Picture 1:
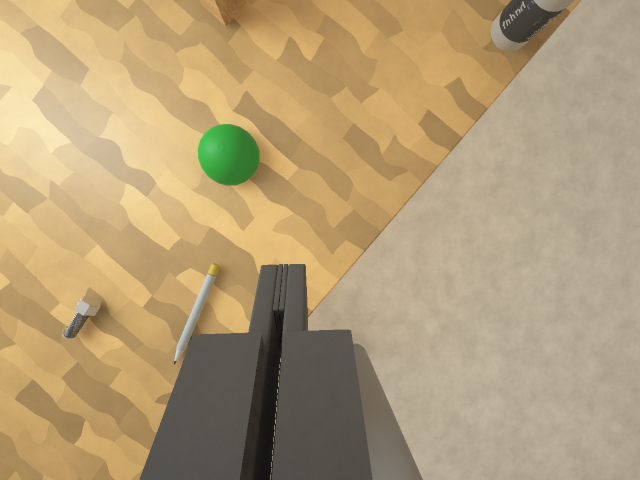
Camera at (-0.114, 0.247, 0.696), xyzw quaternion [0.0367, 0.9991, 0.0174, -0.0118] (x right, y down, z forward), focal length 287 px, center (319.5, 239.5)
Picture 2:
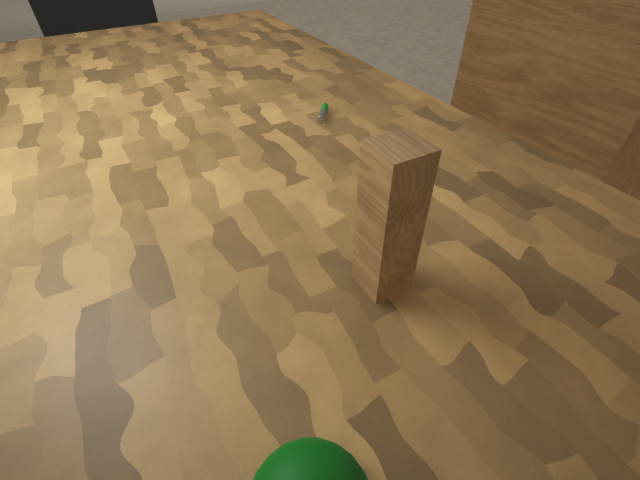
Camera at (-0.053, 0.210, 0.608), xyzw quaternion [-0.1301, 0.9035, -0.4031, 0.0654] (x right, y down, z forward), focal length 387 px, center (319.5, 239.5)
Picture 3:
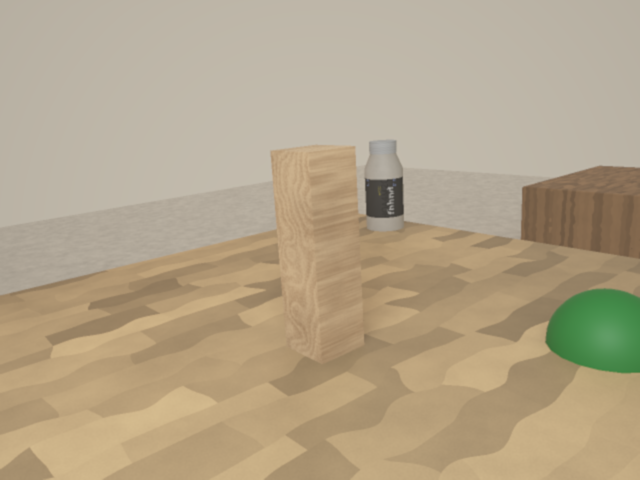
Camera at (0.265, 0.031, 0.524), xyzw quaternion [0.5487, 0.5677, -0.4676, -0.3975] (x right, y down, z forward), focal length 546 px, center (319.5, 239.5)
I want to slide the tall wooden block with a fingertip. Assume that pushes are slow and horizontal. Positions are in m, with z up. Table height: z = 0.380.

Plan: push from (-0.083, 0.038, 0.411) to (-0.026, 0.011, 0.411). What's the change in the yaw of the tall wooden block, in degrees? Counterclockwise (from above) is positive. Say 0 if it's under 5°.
-50
